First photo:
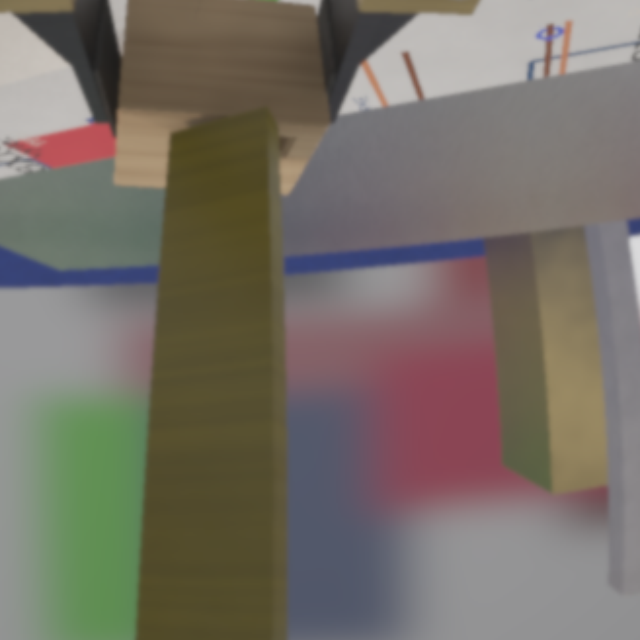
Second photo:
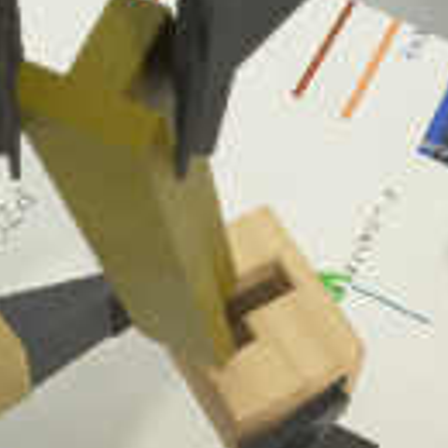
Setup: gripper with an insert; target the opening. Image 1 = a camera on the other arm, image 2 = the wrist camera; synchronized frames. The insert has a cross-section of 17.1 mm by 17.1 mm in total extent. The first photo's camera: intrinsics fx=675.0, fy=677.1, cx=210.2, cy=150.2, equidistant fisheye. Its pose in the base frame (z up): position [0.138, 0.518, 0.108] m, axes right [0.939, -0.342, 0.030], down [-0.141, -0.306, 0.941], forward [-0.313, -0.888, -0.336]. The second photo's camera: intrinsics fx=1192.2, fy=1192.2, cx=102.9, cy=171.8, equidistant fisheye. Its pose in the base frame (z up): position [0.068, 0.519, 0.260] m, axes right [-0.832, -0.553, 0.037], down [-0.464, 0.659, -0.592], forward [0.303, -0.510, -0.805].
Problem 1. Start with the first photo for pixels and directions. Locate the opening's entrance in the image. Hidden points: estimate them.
[231, 160]

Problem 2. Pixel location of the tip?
[237, 149]

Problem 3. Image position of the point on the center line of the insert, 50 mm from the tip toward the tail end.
[234, 450]

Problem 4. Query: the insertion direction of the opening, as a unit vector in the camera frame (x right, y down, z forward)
[-0.01, -0.88, 0.48]

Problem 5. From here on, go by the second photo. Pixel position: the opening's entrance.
[245, 291]

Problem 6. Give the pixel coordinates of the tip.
[201, 312]

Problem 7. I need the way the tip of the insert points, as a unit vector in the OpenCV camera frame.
[0.18, 0.38, 0.91]

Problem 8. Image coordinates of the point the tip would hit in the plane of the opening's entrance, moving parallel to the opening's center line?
[201, 320]

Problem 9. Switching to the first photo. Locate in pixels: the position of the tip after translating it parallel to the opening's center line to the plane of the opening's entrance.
[237, 132]

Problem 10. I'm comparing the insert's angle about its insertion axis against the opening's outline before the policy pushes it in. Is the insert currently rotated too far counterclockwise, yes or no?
Yes.

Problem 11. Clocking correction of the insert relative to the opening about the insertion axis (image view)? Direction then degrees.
CW 33 deg

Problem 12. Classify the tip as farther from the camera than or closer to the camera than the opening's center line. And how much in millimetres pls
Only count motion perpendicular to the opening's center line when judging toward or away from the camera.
Closer, 10.0 mm

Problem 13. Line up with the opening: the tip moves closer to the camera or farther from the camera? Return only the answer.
Farther

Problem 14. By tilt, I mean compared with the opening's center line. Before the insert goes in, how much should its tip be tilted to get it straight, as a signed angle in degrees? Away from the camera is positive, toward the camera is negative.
-9°

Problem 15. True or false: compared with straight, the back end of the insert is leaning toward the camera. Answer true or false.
true

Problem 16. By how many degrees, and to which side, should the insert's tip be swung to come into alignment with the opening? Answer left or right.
2 degrees, left

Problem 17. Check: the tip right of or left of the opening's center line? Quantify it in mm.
Right, 1.2 mm

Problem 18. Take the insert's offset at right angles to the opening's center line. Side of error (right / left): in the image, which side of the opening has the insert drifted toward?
Right
